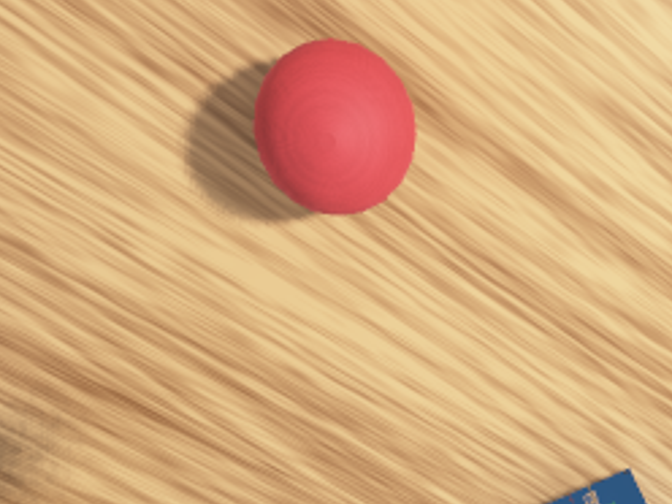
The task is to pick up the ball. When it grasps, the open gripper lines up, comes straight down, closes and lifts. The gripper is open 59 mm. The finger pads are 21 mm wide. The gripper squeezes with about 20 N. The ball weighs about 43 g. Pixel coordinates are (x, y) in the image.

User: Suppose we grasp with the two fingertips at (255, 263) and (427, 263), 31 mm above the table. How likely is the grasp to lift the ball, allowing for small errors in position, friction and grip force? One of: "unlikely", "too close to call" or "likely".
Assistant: unlikely
